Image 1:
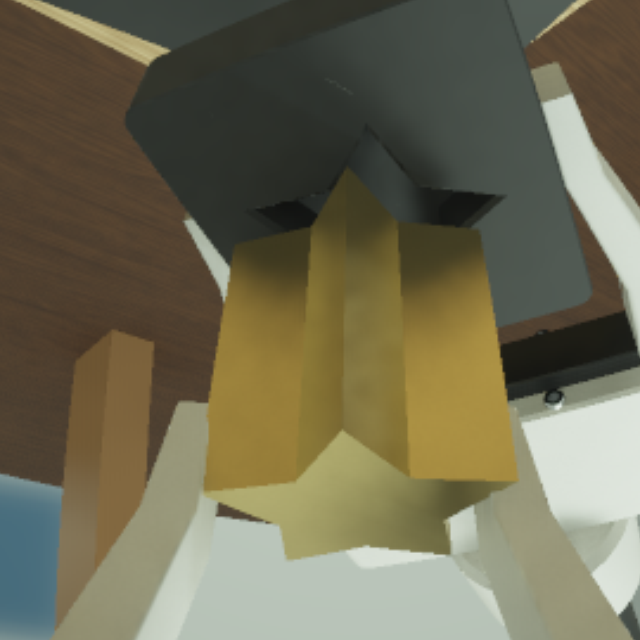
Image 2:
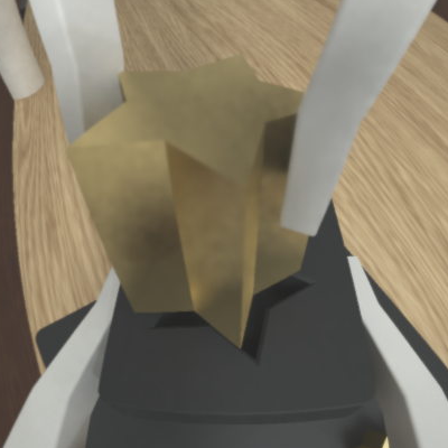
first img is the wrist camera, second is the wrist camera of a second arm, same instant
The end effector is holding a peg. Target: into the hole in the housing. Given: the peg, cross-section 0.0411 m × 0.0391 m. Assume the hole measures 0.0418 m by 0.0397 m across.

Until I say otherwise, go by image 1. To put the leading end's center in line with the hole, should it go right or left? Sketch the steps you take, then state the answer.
Leading end at [359, 265], hole at [377, 234]
Gap along the axis ≈ 6.1 mm
Pushed straight in, it lands at [359, 240]
Its miss has a component of 17.9 px left
Scale that way ≈ 5.64 px/mm
Offset = 17.9 / 5.64 = 3.2 mm
So: Right
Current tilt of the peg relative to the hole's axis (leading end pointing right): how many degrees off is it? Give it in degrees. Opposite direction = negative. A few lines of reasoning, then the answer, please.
Leading end at [359, 265]
30 mm back along its center line: [359, 412]
If it were straight, that would be at [358, 412]
The difference has a component of 1.0 px right
At about 6.91 px/mm, that's 1.0 / 6.91 = 0.1 mm
Its rear end leans asin(0.1 / 30) = 0° that way
So: 0
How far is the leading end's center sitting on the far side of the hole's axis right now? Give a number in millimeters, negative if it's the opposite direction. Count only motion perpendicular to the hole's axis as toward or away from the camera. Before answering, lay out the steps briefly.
Image 1: leading end at [359, 265], hole at [377, 234]
Image 2: leading end at [212, 270], hole at [227, 283]
Let g be the gap along the axis, d the offset away from image 1's camera, and s the offset to the right in image 1
s ≈ -3.2 mm
In image 1 it looks 5.2 mm out along the axis: 0.69 g + 0.73 d + 0.01 s = 5.2
In image 2 it looks 3.3 mm out along the axis: 0.53 g - 0.77 d - 0.36 s = 3.3
Solving: g = 6.1 mm, d = 1.4 mm
So: 1.4
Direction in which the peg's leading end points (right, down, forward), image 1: [0.00, -0.68, 0.73]
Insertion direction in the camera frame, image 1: [0.01, -0.68, 0.73]
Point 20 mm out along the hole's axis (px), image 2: [225, 234]
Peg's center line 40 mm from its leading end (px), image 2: [202, 132]
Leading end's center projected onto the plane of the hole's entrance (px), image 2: [214, 283]
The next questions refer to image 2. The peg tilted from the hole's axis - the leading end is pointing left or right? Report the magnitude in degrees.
0°
